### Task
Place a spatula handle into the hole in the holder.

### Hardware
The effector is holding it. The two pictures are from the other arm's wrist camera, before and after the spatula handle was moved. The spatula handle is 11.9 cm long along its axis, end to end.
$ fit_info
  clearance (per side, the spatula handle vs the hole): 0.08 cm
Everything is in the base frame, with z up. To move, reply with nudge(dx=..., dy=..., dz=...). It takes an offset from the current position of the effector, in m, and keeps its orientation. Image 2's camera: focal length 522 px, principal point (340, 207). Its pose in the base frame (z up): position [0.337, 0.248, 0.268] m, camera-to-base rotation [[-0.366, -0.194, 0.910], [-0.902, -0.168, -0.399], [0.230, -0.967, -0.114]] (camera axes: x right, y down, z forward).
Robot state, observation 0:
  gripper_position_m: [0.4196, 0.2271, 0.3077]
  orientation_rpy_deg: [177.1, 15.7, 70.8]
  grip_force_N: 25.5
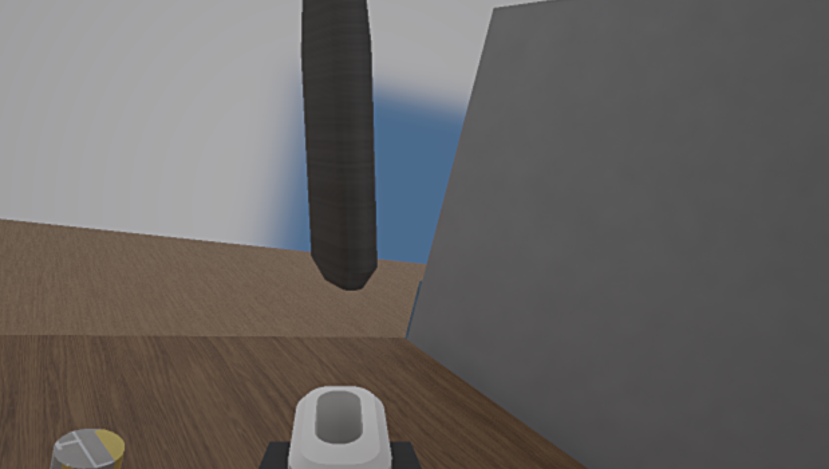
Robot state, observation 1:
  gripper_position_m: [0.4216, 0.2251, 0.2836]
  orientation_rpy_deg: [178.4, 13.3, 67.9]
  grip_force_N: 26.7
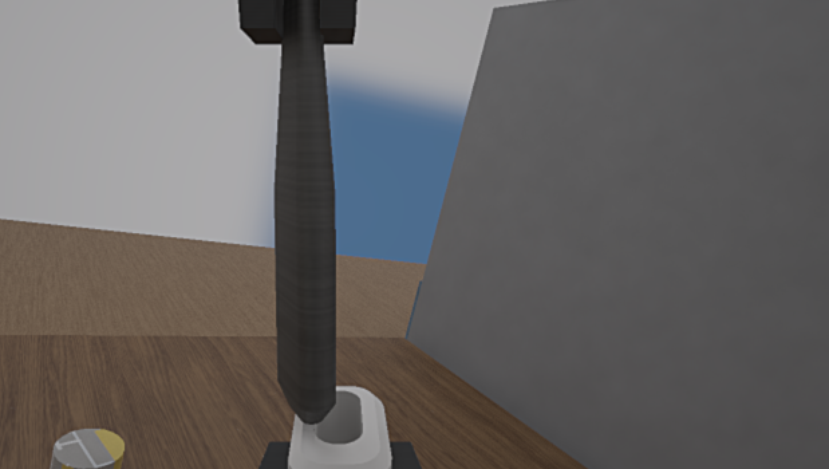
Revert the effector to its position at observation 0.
nudge(dx=-0.0020, dy=0.0020, dz=0.0241)
